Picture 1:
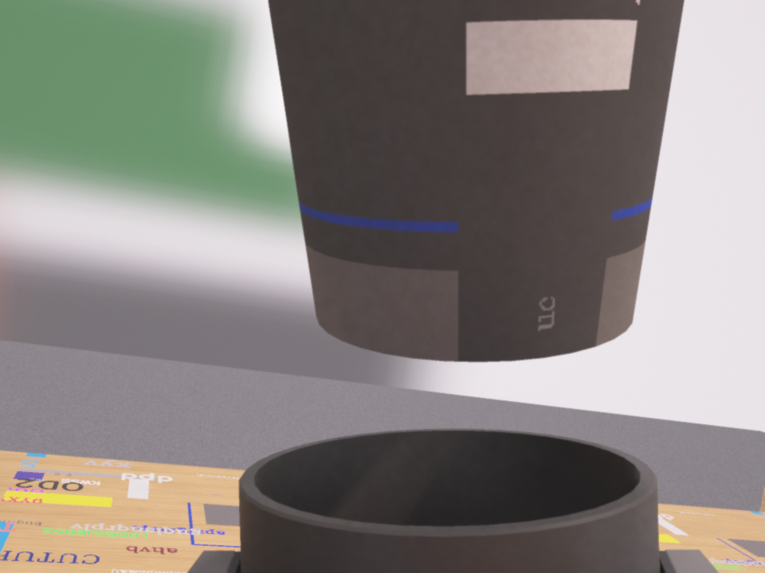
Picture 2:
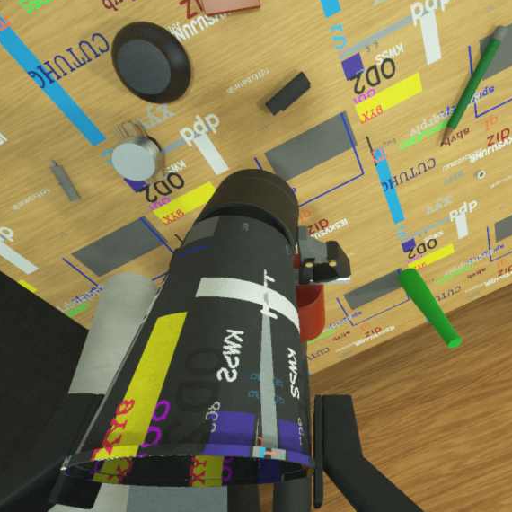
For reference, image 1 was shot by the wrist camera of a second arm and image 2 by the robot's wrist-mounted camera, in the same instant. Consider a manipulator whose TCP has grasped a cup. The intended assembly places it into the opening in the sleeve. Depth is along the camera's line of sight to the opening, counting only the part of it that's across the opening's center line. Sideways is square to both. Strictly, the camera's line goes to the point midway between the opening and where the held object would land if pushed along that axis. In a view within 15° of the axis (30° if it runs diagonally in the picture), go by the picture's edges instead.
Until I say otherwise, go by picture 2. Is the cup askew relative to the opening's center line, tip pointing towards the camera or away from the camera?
towards
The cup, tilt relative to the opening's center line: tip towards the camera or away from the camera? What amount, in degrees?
13 degrees towards
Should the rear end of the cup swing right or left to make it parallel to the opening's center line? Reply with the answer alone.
left
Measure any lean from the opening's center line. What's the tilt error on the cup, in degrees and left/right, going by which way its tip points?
7° left
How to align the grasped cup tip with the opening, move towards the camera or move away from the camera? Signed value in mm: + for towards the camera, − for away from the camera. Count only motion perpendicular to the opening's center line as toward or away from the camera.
-14
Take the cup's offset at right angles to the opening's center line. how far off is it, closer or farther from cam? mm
closer, 14 mm
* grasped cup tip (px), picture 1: (471, 307)
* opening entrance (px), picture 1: (443, 466)
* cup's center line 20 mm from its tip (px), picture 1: (471, 185)
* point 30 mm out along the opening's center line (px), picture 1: (437, 262)
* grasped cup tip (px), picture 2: (239, 254)
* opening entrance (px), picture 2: (242, 250)
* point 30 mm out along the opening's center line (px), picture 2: (230, 285)
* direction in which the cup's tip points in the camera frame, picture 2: [-0.03, -0.74, 0.68]
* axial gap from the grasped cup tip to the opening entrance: 23 mm
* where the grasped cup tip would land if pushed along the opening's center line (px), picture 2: (247, 230)
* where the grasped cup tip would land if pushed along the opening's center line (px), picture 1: (475, 447)
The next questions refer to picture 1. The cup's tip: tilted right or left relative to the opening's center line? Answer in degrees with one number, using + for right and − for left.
-1
